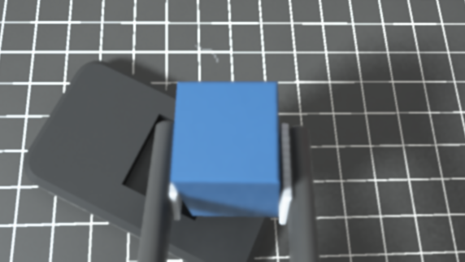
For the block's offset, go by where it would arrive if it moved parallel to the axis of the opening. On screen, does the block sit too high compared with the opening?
No

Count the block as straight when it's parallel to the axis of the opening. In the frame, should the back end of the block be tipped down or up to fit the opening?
down

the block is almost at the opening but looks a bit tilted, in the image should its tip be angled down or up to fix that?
its tip should be angled up.

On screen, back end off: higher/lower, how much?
Higher, 3°

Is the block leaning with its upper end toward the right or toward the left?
Its upper end is leaning toward the left.

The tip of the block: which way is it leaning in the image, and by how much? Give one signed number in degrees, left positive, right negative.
-9°

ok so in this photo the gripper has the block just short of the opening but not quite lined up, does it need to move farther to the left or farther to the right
farther to the left

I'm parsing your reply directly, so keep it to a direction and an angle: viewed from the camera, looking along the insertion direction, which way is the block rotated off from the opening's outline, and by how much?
counterclockwise 23°

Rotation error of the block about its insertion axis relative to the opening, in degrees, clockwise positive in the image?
-23

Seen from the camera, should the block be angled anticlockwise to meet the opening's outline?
No
